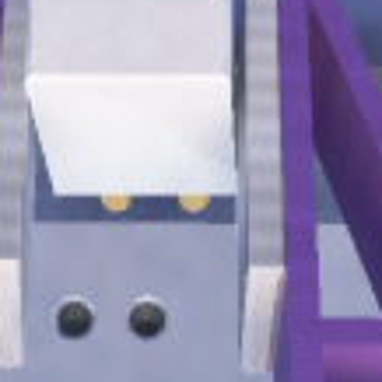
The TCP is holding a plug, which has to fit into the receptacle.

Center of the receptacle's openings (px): [110, 318]
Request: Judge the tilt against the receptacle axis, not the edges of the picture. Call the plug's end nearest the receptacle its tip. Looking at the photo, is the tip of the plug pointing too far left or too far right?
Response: It's pointing too far right.
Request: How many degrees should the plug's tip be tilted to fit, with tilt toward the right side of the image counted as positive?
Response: -3.2°
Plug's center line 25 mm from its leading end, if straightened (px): [155, 98]
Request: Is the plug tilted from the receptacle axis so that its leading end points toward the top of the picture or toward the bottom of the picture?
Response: Down
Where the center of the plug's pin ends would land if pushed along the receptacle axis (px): [154, 232]
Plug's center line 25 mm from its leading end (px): [130, 41]
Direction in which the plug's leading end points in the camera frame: [0.04, 0.45, 0.89]
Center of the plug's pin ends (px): [155, 196]
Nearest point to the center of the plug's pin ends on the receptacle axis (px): [107, 289]
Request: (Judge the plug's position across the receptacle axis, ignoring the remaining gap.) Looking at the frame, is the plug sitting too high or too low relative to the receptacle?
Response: Too high
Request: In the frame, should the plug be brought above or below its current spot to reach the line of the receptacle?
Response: Below
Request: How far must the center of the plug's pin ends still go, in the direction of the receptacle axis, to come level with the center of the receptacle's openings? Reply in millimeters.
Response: Hard to tell when looking along the axis: about 4 to 20 mm. A look from the side would settle it.
